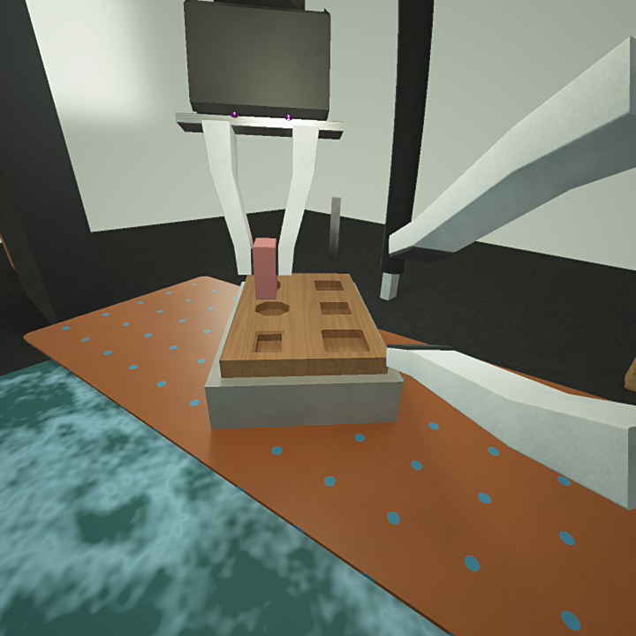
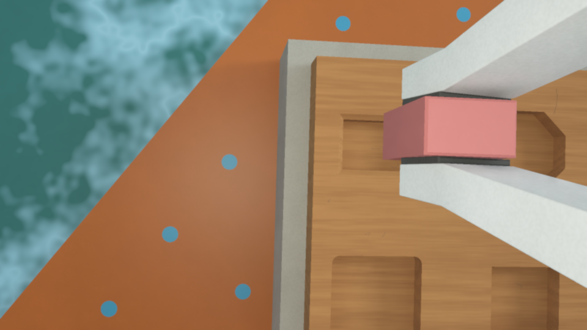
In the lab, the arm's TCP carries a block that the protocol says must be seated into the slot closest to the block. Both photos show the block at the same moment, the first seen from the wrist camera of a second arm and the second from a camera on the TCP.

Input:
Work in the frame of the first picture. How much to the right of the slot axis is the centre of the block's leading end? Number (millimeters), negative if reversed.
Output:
0
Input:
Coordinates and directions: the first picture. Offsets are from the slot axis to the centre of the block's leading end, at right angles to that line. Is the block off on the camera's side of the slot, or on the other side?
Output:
the other side
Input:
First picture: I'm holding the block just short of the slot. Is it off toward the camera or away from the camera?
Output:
It's off away from the camera.
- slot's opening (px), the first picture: [269, 341]
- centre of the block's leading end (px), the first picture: [267, 293]
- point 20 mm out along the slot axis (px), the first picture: [268, 318]
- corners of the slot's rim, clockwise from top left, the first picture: [257, 332], [281, 331], [281, 350], [254, 351]
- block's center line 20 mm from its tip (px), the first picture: [266, 267]
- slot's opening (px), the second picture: [380, 145]
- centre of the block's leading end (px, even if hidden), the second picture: [419, 138]
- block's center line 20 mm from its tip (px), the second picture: [443, 133]
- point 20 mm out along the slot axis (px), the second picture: [395, 142]
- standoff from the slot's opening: 40 mm
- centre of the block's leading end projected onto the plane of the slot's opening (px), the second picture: [384, 145]
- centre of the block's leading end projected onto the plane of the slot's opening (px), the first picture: [269, 339]
